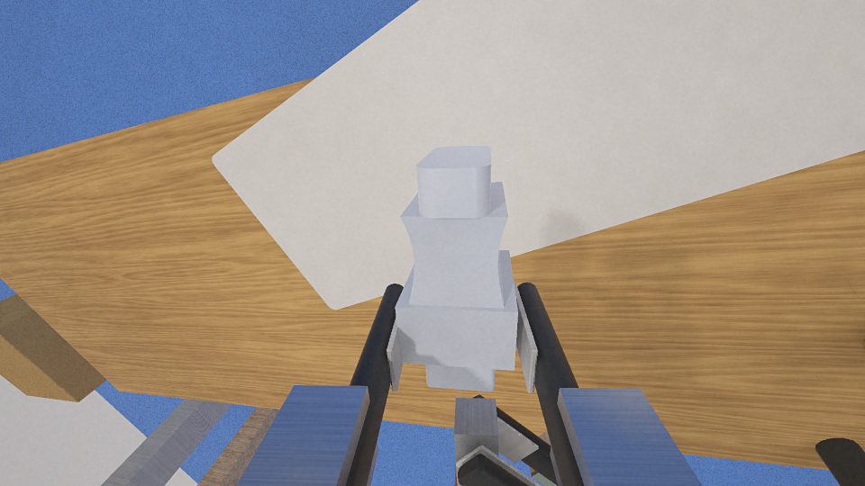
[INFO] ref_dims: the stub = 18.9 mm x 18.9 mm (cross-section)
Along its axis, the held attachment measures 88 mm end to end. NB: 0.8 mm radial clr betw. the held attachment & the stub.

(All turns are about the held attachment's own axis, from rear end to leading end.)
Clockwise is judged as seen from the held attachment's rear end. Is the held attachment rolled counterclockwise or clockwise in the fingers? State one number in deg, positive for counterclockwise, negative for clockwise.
-5
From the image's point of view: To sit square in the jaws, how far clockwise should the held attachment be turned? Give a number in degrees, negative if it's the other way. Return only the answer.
-5
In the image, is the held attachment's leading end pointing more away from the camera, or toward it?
Away
